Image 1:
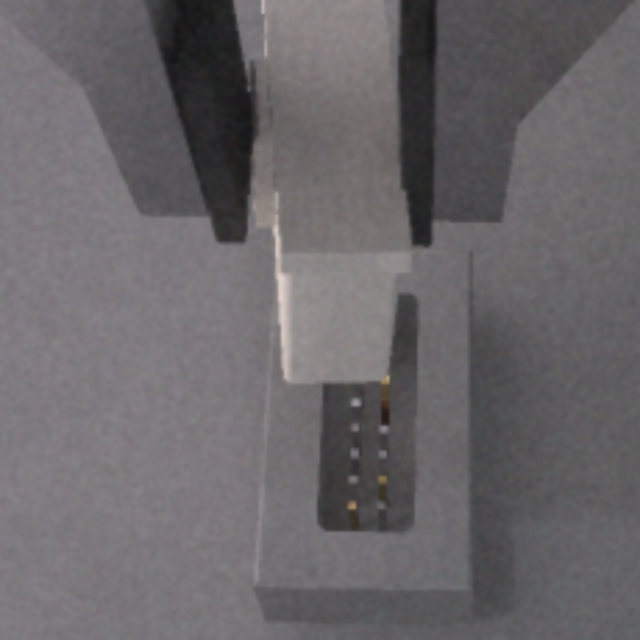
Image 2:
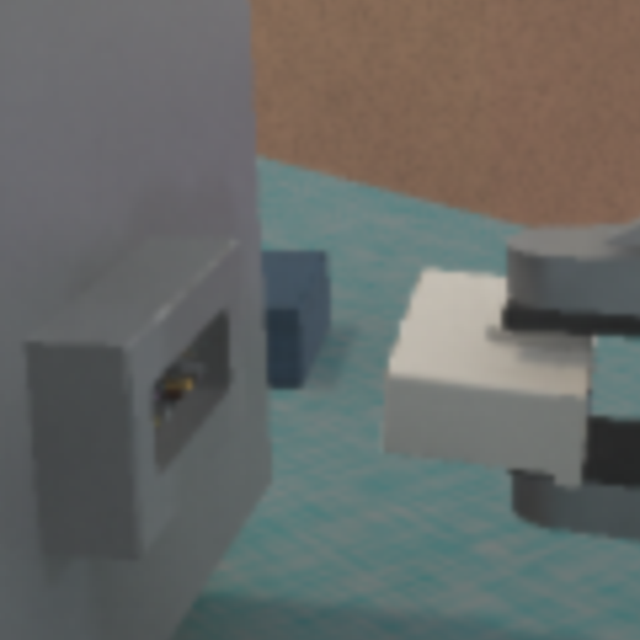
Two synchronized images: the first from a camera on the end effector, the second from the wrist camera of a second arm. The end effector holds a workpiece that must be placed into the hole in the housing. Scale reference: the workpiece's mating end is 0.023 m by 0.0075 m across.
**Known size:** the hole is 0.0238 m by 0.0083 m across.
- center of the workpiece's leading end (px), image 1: (326, 254)
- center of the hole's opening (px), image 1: (369, 407)
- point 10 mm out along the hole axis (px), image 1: (365, 346)
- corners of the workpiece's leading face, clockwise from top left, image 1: (268, 135), (363, 135), (388, 383), (284, 386)
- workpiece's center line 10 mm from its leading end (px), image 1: (330, 161)
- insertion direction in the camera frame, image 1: [-0.02, 0.36, 0.93]
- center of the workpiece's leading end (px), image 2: (402, 355)
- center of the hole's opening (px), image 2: (194, 386)
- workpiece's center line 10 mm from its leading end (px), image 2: (520, 369)
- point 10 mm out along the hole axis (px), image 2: (304, 392)
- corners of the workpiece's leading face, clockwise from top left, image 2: (422, 266), (418, 340), (380, 455), (384, 372)
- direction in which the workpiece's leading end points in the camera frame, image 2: [-0.96, -0.09, 0.27]
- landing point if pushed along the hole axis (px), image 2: (201, 347)
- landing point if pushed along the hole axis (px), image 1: (339, 378)
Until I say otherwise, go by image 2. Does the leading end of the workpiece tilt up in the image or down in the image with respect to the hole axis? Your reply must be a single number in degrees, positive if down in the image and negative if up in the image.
-4
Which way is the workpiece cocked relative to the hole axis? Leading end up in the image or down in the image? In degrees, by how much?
4° up
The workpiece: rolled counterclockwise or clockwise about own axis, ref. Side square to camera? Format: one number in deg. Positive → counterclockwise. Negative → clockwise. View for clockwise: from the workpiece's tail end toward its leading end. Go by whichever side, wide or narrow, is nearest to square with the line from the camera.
25
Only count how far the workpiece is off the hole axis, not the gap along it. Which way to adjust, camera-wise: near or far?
Near.
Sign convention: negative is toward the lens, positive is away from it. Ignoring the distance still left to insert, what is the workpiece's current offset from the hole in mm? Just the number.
1.9
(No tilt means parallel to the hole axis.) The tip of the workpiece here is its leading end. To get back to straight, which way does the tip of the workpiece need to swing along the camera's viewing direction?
Away from the camera
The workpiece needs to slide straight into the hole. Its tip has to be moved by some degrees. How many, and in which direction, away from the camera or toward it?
4 degrees, away from the camera.
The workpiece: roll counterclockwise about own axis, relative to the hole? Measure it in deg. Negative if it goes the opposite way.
6
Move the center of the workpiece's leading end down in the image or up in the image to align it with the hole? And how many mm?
3.5 mm down
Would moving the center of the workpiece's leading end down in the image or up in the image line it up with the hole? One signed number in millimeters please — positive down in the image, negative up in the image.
3.5
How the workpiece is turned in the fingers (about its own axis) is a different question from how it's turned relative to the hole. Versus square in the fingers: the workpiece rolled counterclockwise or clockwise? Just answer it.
counterclockwise
